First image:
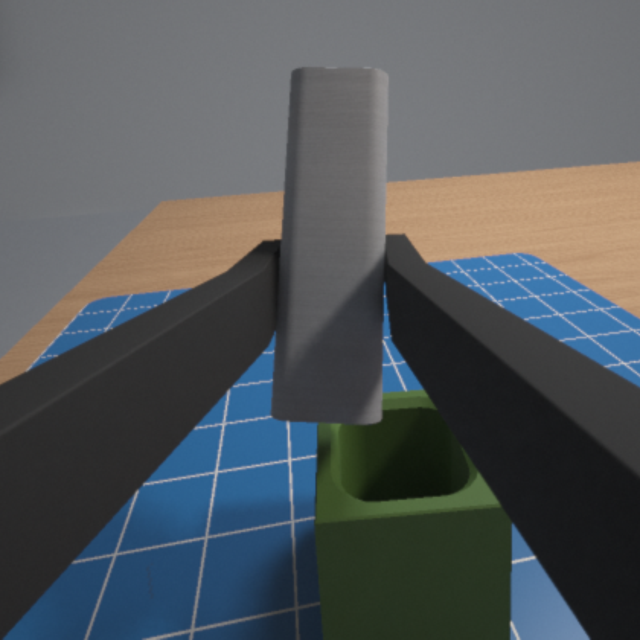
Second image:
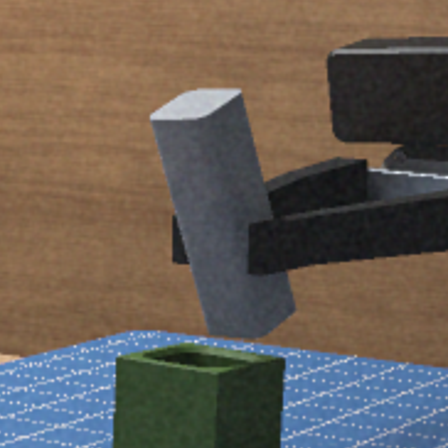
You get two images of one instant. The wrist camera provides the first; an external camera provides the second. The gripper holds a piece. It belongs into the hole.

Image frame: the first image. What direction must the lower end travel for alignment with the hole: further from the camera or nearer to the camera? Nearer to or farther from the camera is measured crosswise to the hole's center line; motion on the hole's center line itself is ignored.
further

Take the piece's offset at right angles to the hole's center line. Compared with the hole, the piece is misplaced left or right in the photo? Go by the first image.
Left

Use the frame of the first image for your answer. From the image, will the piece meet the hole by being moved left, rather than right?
No

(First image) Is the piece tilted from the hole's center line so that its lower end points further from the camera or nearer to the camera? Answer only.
nearer

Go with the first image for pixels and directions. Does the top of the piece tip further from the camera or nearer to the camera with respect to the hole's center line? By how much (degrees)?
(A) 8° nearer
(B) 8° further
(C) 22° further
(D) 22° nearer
C

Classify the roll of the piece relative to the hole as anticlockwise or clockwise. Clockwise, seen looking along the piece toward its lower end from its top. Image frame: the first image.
clockwise

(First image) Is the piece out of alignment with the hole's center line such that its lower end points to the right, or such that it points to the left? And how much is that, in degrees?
5° left

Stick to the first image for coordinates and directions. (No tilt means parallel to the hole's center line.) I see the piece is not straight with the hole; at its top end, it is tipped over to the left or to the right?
It is tipped to the right.

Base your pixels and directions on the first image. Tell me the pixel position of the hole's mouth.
[399, 441]

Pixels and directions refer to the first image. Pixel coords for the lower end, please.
[328, 407]

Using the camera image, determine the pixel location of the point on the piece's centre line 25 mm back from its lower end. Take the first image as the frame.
[333, 292]

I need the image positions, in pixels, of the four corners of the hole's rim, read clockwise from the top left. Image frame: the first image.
[337, 407], [445, 398], [478, 485], [339, 497]

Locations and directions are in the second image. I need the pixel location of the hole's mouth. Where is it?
[201, 356]

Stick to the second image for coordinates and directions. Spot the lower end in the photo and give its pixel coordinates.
[252, 321]

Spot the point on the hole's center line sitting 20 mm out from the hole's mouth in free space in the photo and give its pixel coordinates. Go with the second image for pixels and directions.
[204, 296]

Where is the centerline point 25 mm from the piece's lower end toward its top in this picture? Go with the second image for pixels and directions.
[233, 251]

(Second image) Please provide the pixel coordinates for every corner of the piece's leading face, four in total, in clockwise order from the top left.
[202, 335], [244, 302], [301, 306], [260, 340]

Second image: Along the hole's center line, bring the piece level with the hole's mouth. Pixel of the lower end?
[249, 361]

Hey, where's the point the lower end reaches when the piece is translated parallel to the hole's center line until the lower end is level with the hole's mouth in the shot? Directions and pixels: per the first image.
[332, 460]

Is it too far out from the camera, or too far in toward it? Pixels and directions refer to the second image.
Too far in toward the camera, 5 mm.

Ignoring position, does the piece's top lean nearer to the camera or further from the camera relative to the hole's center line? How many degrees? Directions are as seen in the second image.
15° nearer

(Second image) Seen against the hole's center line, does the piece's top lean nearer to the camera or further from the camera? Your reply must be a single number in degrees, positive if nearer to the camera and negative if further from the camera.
+15
